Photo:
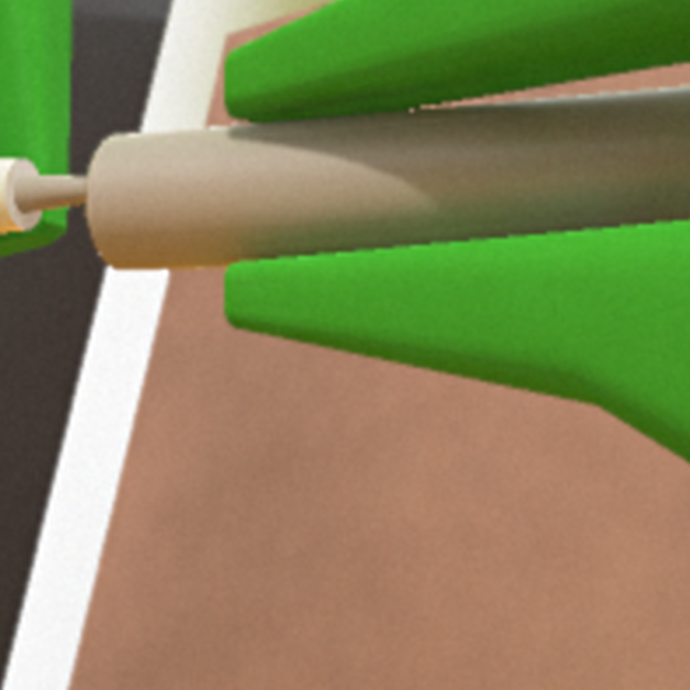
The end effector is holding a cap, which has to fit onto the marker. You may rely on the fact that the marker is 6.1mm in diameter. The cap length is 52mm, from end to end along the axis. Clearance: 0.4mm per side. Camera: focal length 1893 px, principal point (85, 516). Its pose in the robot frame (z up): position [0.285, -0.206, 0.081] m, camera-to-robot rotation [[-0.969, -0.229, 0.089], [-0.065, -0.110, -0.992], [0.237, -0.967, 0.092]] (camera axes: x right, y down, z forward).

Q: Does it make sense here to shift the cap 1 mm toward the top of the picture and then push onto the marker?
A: Yes. It's already straight, so go ahead.
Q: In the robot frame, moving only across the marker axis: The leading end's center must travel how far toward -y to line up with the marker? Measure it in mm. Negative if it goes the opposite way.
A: 0
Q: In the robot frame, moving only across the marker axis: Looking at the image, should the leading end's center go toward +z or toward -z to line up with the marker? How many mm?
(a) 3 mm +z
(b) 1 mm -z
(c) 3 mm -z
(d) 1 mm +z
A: d
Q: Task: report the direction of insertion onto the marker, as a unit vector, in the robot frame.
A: [0.88, -0.46, -0.13]
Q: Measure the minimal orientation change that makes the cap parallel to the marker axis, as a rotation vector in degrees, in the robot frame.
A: [0, 0, -1]
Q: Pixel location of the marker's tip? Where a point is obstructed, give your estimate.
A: (94, 188)
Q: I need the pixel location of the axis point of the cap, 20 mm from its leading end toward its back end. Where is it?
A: (364, 188)
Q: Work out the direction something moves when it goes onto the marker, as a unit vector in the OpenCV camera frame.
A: [-0.85, -0.03, 0.53]
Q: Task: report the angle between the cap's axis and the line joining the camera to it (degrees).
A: 60 degrees
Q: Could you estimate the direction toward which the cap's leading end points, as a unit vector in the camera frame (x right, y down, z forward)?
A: [-0.86, -0.03, 0.51]
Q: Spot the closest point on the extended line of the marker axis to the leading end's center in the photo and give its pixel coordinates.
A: (117, 187)
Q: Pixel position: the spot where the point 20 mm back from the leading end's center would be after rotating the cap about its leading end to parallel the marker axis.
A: (361, 186)
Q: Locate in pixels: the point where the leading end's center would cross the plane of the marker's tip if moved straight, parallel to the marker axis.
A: (94, 205)
